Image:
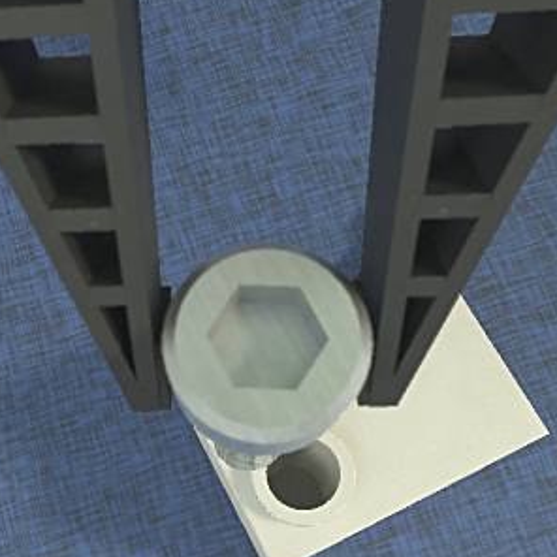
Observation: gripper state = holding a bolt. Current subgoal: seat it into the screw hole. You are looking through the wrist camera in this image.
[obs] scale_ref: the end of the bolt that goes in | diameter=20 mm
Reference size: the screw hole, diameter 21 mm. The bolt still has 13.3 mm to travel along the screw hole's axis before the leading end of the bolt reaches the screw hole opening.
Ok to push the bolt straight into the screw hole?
No. Tilt the bolt's back end 3° toward the top of the picture, pivoting on its leading end. Move the bolt 15 mm to the right and 8 mm toward the bottom of the picture. Then guide it straight in.
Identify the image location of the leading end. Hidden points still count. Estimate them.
(247, 435)
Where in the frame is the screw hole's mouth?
(303, 473)
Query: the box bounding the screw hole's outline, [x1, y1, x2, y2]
[265, 436, 340, 510]
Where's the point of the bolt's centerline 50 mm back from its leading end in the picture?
(254, 401)
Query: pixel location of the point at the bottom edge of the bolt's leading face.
(248, 469)
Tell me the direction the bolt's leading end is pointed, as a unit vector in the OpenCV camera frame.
[0.06, 0.19, 0.98]
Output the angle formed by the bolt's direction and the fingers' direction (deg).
40°
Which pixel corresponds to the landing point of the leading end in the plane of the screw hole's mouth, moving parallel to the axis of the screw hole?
(247, 444)
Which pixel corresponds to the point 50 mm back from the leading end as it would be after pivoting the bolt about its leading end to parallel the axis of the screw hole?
(247, 390)
